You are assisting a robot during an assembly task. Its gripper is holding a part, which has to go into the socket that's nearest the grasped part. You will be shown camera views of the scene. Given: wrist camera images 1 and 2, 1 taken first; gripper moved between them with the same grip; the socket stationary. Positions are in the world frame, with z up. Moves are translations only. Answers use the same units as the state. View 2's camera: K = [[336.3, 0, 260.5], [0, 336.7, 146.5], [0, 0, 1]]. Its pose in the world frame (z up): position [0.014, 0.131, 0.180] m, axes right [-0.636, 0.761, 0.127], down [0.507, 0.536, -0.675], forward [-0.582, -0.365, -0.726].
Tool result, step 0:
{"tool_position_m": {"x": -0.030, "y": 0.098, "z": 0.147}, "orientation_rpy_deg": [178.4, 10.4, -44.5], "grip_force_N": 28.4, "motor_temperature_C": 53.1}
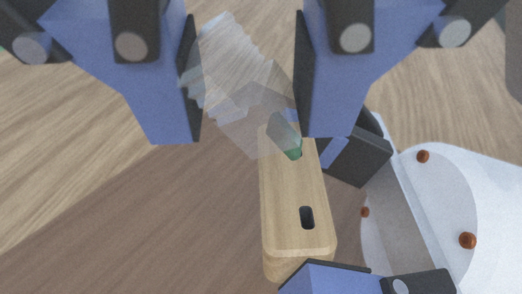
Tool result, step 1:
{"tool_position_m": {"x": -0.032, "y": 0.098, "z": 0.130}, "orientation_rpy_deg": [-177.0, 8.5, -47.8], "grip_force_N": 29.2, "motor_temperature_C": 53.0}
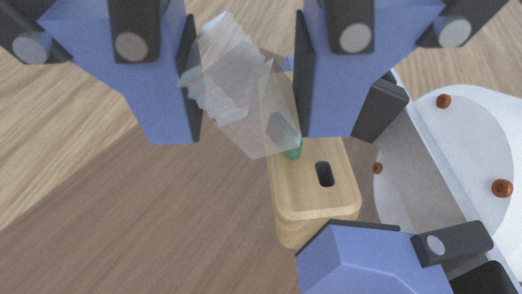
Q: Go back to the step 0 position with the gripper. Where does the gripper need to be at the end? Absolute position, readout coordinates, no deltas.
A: {"x": -0.030, "y": 0.098, "z": 0.147}
